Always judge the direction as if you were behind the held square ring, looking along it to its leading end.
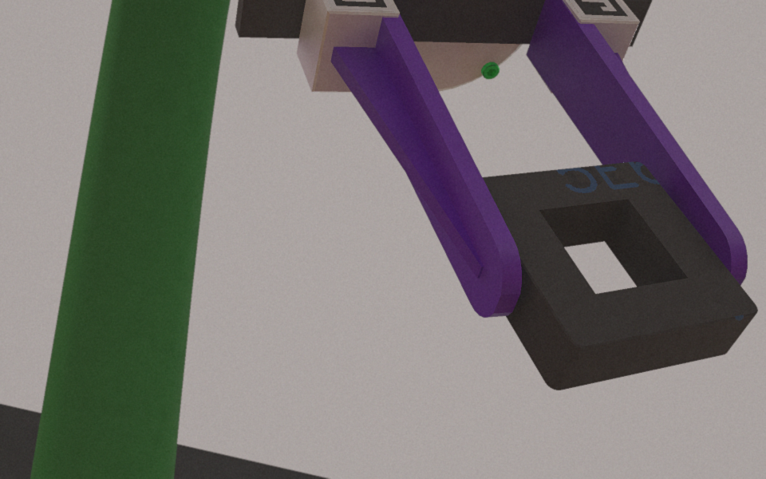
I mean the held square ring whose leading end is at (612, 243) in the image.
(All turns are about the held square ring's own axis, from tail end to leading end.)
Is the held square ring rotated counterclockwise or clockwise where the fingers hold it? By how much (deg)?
clockwise, 7°

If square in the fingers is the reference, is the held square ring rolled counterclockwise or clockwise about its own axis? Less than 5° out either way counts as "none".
clockwise
